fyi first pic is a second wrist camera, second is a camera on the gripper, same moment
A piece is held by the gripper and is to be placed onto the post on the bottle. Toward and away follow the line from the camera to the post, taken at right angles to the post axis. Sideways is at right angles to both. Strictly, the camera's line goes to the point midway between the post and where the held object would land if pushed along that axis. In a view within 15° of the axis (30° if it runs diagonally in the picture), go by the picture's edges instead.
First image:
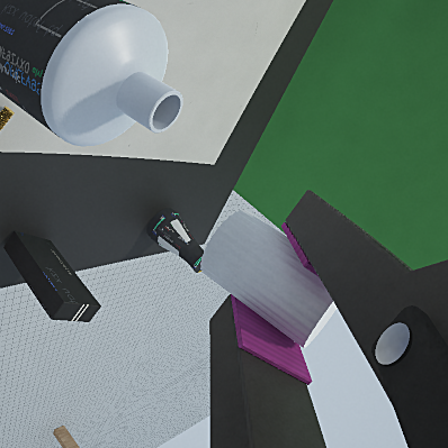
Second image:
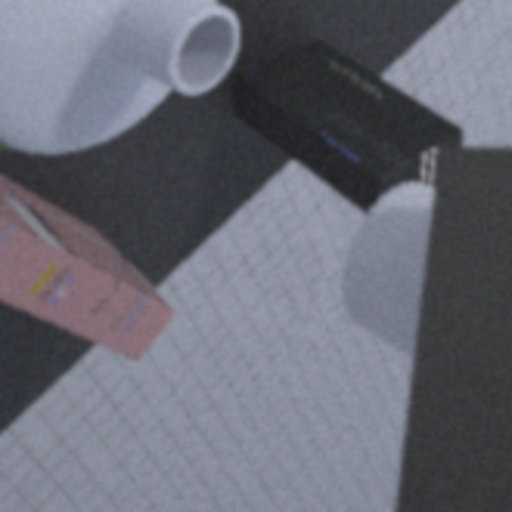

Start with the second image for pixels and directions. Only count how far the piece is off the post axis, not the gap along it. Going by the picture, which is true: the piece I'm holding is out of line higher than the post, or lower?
lower
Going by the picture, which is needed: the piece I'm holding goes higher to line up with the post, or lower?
higher
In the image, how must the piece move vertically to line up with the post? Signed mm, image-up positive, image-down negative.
+13 mm
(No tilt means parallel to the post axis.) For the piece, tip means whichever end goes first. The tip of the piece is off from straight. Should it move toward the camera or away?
toward
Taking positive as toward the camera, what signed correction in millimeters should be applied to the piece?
+12 mm
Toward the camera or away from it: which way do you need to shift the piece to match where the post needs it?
Toward
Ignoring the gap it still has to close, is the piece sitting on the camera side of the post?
No
